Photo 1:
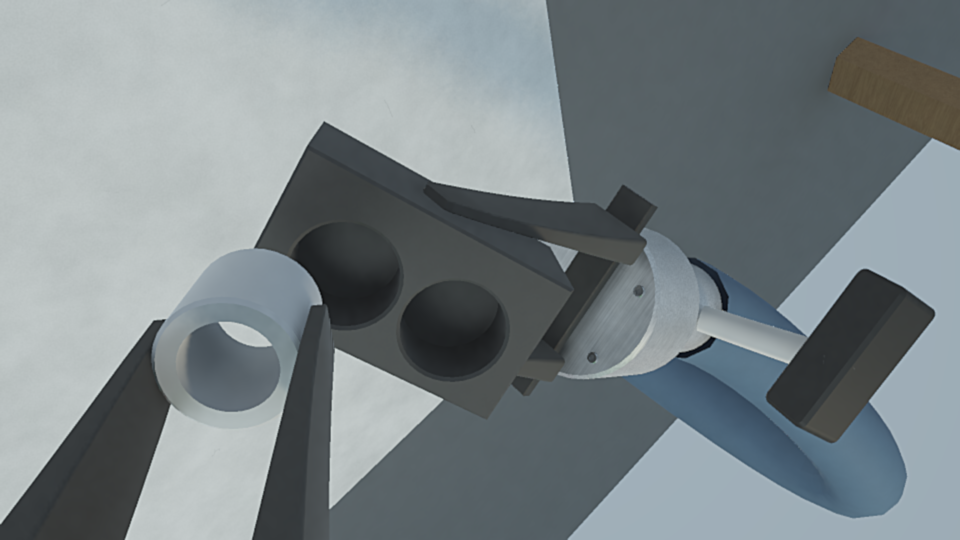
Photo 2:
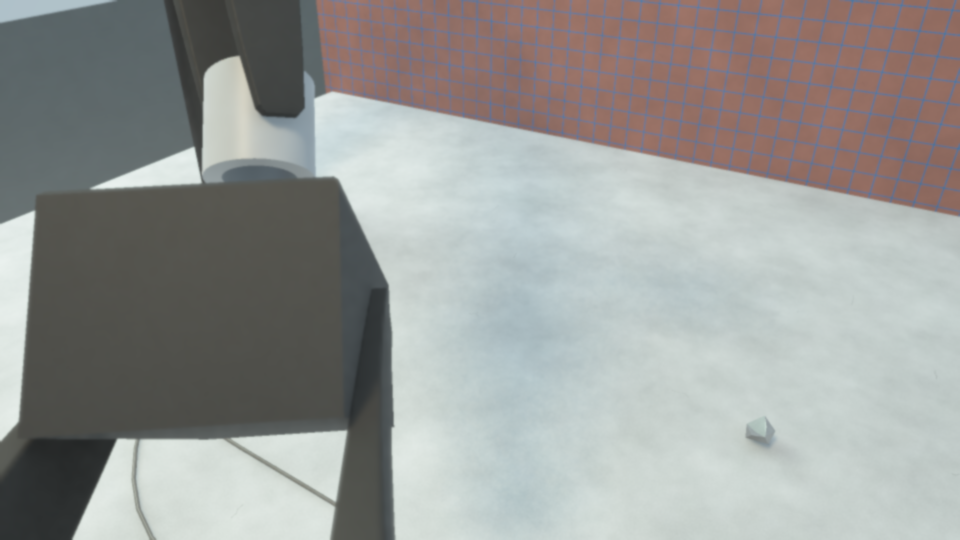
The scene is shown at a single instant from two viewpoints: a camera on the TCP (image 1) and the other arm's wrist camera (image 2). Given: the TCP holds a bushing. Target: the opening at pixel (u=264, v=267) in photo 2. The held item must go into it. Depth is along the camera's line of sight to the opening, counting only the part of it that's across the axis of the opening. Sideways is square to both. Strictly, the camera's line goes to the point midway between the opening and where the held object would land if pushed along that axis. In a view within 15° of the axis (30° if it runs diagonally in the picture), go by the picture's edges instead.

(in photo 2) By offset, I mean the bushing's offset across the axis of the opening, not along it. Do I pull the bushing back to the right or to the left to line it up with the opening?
right
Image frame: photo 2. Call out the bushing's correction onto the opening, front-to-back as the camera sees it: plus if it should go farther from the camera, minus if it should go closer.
-17 mm
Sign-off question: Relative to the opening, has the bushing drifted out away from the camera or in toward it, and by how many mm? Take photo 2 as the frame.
Out away from the camera, 17 mm
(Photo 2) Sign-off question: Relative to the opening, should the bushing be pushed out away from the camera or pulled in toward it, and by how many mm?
In toward the camera, 17 mm
